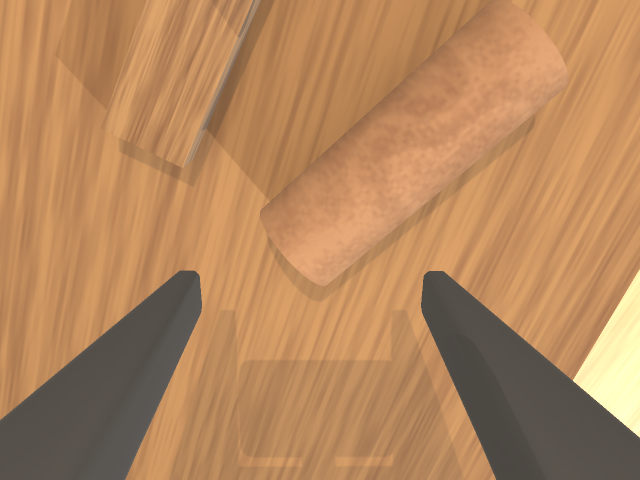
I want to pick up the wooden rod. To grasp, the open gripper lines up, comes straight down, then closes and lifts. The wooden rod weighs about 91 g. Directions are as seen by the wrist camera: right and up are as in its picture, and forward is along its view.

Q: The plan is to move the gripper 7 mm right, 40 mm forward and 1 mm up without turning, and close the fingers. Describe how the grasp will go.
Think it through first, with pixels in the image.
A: Open fingertips: (243, 277) and (418, 277)
Their height above the table: 31 mm
Way in: clear.
The fingers overlap it by 10 mm from their tips.
They meet a corner or a slope.
That's too steep for friction to hold.
Answer: It slips out as the fingers close.
